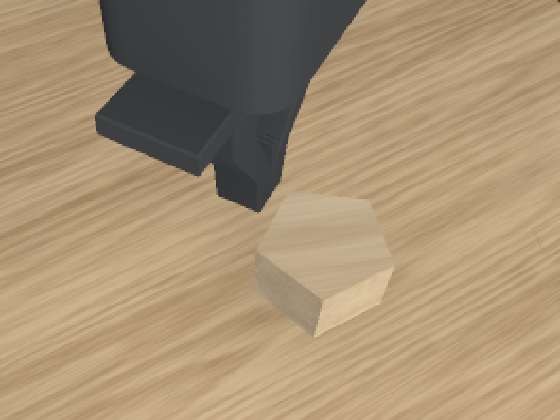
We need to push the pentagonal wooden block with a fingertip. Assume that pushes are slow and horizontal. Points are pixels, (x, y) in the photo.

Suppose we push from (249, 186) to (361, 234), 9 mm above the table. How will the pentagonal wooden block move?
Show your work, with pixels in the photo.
In the photo, it goes mostly right.
The center of mass is at (321, 260).
The push's line passes above the center of mass.
Pushing right, above the center of mass, turns it clockwise.
Answer: It slides, and turns clockwise by about 45° (seen from above).
